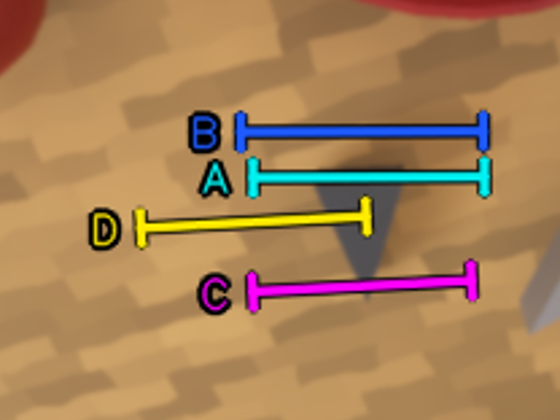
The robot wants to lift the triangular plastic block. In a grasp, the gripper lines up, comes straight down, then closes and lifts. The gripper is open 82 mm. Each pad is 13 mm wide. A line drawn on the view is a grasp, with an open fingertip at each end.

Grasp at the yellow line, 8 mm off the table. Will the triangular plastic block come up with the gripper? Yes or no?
No
